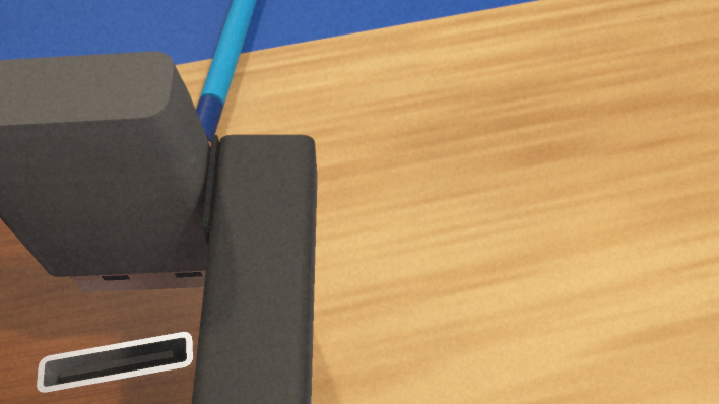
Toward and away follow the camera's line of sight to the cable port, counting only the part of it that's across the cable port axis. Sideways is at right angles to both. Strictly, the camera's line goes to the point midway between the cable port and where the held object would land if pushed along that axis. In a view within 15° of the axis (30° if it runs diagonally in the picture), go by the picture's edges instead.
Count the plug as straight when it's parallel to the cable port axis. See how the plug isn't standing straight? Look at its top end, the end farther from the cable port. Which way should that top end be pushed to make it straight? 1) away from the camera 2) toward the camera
1
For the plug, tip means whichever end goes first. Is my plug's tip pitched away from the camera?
Yes.
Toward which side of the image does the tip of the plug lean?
Right
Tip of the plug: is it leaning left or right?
Right.
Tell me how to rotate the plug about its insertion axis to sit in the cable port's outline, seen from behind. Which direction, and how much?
Counterclockwise, 10 degrees
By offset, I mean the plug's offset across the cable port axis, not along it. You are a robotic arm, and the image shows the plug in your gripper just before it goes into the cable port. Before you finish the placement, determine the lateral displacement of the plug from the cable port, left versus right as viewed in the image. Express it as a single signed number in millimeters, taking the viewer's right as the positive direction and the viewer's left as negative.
+13.7 mm
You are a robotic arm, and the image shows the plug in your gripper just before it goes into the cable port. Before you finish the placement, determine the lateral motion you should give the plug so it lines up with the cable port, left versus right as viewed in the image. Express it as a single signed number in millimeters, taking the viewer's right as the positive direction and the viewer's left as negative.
-13.7 mm
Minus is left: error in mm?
13.7 mm
